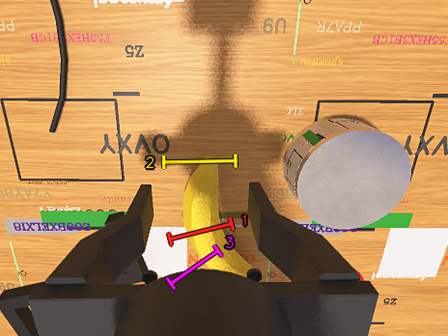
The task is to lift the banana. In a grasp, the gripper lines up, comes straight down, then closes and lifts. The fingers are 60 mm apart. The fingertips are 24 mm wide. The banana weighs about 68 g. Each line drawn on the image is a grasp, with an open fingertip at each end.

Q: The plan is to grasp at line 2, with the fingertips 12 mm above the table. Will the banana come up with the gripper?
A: No
